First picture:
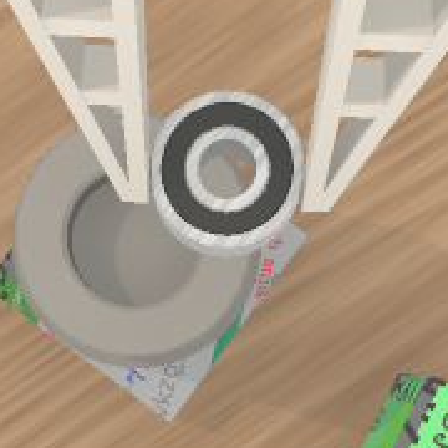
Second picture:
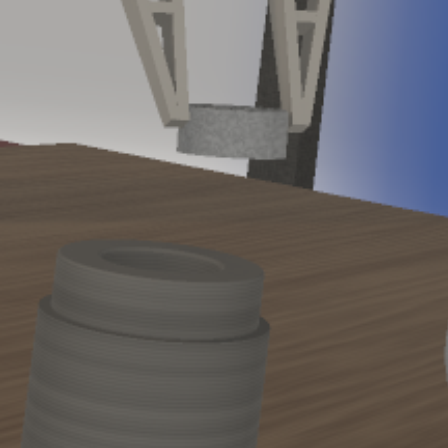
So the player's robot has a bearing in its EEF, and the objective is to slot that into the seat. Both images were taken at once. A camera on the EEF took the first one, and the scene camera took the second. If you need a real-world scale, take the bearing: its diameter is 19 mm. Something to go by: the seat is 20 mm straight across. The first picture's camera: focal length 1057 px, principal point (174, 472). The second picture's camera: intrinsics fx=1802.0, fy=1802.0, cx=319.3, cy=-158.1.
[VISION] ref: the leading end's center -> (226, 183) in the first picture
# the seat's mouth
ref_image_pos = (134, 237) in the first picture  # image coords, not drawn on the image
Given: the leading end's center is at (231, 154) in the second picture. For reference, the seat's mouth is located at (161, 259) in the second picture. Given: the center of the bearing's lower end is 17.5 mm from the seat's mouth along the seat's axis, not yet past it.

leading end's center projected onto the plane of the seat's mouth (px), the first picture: (221, 200)
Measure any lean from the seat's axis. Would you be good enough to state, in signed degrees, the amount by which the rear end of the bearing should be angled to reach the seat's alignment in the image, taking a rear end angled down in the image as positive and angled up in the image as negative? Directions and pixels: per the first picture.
+4°
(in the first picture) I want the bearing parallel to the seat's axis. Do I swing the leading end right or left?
left
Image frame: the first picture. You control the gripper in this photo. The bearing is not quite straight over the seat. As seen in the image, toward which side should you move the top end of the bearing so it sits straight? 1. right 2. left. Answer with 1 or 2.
1
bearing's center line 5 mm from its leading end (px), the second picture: (233, 125)
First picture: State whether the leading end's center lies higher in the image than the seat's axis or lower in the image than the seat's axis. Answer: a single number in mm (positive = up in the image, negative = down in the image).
5
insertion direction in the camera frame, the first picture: [0.01, -0.13, 0.99]
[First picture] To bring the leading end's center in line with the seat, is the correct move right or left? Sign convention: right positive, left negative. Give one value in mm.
-13
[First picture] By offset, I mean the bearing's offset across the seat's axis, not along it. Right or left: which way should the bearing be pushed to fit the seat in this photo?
It should be pushed to the left.
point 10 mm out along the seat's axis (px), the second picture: (168, 199)
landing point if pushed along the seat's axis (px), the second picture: (219, 255)
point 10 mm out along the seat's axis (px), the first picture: (130, 230)
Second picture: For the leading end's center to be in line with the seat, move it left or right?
left
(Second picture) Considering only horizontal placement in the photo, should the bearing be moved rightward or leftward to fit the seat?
It should be moved leftward.
